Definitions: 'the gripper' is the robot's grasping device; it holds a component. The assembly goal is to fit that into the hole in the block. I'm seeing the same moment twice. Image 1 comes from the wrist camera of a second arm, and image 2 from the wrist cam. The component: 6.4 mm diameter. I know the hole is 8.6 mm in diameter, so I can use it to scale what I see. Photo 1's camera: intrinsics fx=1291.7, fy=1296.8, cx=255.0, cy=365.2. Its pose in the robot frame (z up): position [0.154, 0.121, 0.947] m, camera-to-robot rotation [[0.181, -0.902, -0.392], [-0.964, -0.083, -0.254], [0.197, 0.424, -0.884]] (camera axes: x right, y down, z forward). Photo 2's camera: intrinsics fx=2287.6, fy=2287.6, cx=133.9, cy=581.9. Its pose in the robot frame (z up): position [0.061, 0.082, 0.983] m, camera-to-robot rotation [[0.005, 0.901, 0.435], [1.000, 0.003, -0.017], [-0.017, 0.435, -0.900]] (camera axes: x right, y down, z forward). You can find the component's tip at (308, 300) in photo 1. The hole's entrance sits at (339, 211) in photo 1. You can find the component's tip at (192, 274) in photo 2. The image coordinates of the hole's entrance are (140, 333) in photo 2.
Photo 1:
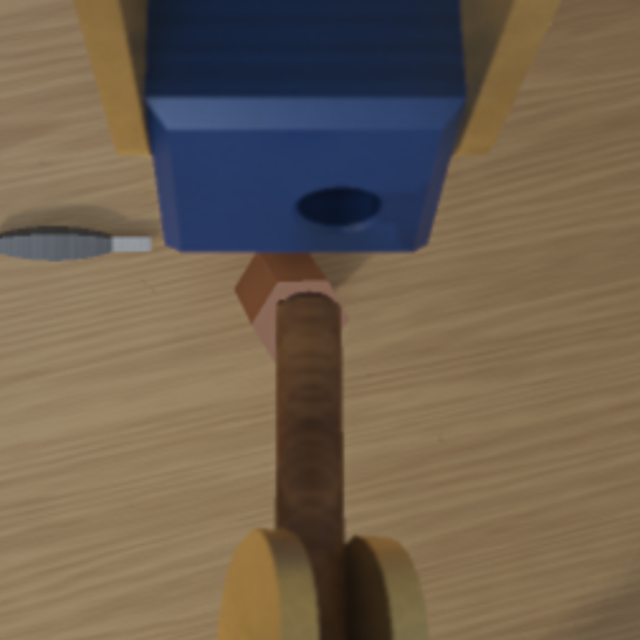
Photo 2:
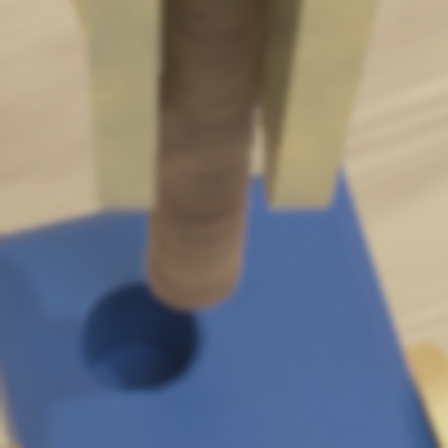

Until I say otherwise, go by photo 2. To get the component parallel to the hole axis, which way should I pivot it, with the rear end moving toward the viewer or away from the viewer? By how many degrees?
1° toward
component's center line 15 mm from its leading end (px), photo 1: (309, 446)
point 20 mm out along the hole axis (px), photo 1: (344, 394)
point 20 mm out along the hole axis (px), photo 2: (142, 207)
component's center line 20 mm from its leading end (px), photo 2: (203, 123)
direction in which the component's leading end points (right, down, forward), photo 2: [-0.01, 0.33, 0.94]
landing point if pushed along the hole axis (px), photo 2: (189, 337)
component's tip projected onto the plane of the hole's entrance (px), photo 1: (307, 205)
